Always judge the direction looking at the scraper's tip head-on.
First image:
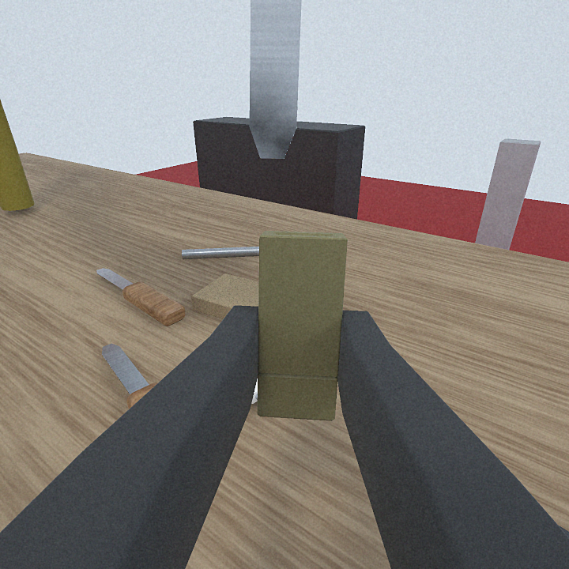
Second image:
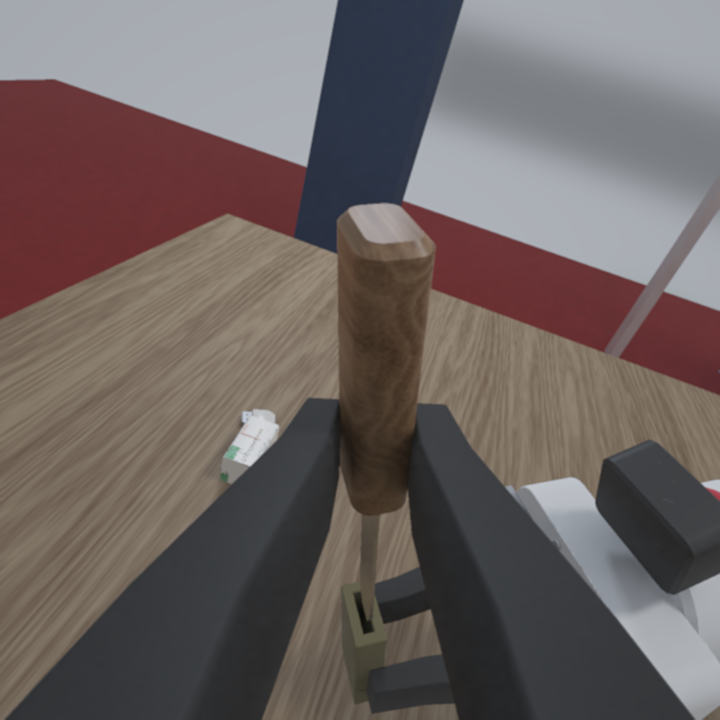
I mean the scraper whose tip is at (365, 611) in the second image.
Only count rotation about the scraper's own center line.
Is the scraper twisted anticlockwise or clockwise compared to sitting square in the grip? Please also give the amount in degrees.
17° clockwise
